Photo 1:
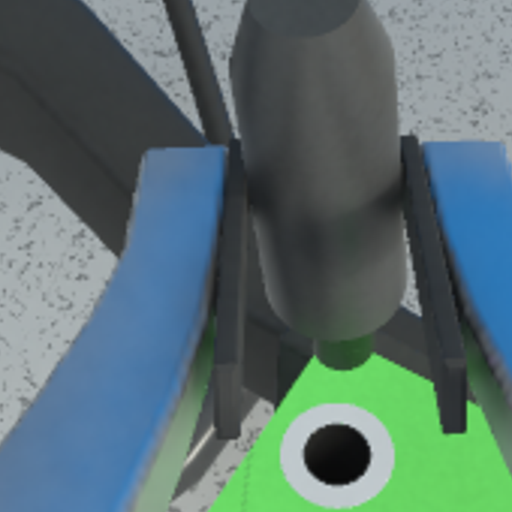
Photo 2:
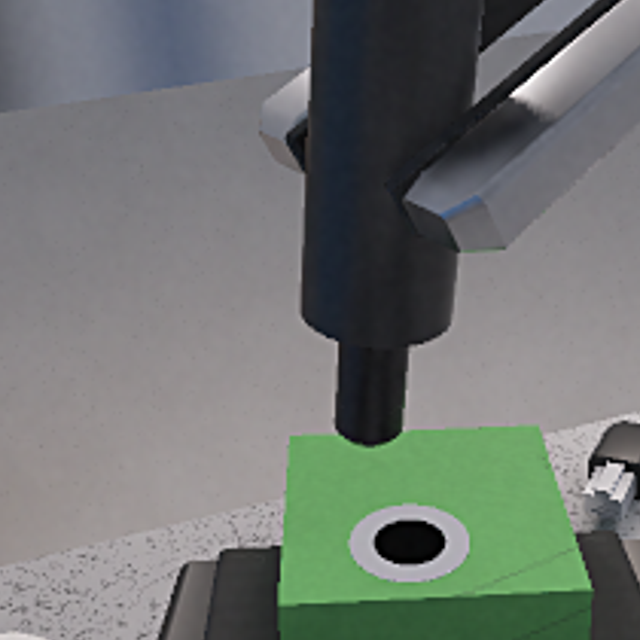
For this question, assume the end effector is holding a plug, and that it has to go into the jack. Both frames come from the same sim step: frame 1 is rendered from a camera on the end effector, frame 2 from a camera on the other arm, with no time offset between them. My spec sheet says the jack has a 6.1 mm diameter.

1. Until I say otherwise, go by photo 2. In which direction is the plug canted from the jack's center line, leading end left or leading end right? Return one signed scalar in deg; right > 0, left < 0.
-5

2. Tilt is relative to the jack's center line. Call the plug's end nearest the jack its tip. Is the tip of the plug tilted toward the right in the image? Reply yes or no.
no

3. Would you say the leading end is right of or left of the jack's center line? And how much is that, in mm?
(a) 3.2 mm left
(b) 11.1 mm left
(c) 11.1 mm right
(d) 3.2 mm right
a

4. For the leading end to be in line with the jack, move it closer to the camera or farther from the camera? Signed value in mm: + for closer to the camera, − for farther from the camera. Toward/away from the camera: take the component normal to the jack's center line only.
-1.4

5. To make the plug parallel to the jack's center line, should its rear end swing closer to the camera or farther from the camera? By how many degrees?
Farther, 1°

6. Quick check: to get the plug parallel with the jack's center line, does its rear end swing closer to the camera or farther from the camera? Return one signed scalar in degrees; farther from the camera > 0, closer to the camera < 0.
1

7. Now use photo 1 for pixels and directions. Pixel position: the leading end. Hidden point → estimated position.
(343, 347)

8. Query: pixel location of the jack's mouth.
(337, 454)

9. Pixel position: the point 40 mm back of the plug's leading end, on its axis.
(309, 46)

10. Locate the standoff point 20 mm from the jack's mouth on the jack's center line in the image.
(337, 324)

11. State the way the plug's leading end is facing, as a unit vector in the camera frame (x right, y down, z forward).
[0.09, 0.72, 0.69]

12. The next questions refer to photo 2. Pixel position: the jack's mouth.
(409, 542)

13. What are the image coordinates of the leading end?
(368, 433)

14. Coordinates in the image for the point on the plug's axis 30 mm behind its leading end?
(393, 69)

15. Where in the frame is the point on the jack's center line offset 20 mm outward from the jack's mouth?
(406, 329)

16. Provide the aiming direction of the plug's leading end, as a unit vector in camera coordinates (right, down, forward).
[-0.07, 0.93, 0.35]

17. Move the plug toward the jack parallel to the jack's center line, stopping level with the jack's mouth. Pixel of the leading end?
(371, 553)

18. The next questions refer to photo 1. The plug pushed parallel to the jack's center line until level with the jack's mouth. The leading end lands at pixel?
(343, 419)
